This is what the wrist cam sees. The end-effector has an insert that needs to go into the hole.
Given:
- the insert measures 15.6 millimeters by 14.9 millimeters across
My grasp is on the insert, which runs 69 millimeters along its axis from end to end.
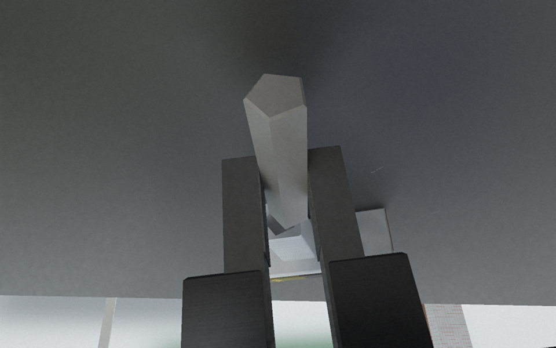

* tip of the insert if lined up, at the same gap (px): (257, 188)
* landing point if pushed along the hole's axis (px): (307, 239)

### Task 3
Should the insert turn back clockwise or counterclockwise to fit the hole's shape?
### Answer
clockwise

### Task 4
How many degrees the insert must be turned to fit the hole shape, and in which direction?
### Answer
3° clockwise
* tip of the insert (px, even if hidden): (289, 211)

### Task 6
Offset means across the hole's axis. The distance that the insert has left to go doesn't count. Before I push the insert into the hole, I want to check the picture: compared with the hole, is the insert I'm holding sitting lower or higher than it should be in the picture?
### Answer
lower
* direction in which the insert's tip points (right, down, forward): [0.07, 0.50, 0.86]

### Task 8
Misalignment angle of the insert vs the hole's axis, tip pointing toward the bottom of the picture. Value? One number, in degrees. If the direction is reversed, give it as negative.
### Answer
2
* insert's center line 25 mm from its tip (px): (286, 181)
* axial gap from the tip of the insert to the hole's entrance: 38 mm

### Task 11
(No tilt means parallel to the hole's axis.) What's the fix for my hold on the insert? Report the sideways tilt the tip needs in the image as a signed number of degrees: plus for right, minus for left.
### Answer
11°
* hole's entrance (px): (280, 219)
